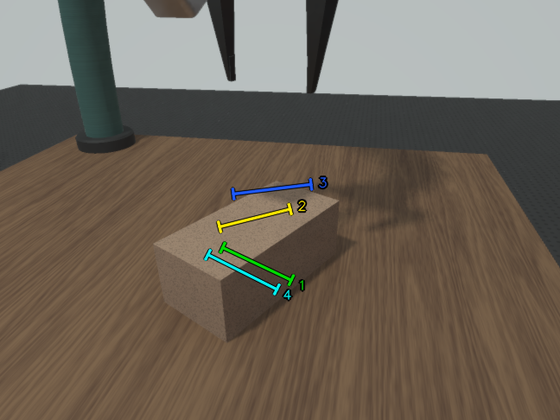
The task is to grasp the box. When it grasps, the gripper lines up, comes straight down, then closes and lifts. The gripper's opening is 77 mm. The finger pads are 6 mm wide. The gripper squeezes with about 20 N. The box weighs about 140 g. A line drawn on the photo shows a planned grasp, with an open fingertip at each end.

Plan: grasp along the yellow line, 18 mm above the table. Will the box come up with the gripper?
No
